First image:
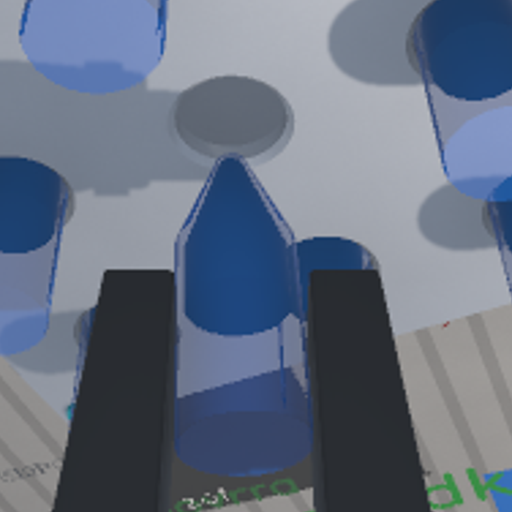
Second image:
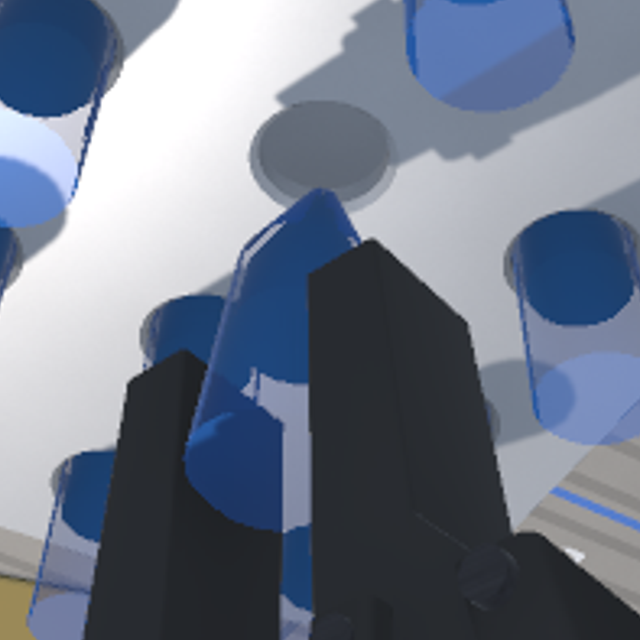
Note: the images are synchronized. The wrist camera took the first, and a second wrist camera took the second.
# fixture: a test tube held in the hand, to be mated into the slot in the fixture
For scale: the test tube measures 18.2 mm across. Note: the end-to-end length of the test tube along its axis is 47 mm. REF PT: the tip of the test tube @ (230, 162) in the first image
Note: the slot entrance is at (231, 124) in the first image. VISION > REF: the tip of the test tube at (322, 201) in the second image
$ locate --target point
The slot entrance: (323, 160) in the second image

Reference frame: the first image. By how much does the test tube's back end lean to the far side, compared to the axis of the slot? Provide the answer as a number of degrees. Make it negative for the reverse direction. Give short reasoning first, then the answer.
If it were straight, the test tube would be seen about 44° from end-on
It's seen about 50° from end-on
Its back end leans 50 - 44 = 6° to the far side, so its tip points to the near side
Answer: 6

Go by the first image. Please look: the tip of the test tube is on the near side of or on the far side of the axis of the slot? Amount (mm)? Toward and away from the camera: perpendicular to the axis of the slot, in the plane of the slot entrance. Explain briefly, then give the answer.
The first image: tip at (230, 162), slot at (231, 124)
The second image: tip at (322, 201), slot at (323, 160)
Let g be the gap along the axis, d the offset away from the first image's camera, and s the offset to the right in the first image
s ≈ -0.1 mm
In the first image it looks 6.0 mm out along the axis: 0.67 g + 0.74 d = 6.0
In the second image it looks 5.5 mm out along the axis: 0.63 g - 0.59 d + 0.51 s = 5.5
Solving: g = 8.9 mm, d = 0.1 mm
Answer: 0.1 mm to the far side
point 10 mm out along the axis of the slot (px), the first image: (231, 166)
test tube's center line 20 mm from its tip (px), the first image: (236, 266)
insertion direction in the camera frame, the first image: [-0.01, -0.62, 0.78]
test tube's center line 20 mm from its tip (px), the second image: (303, 298)
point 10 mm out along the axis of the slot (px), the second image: (321, 206)
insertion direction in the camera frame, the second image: [0.04, -0.56, 0.83]
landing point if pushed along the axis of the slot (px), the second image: (323, 160)
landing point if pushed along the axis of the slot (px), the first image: (230, 124)

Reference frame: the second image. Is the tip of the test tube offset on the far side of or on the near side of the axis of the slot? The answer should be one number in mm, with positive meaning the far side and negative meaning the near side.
-0.1
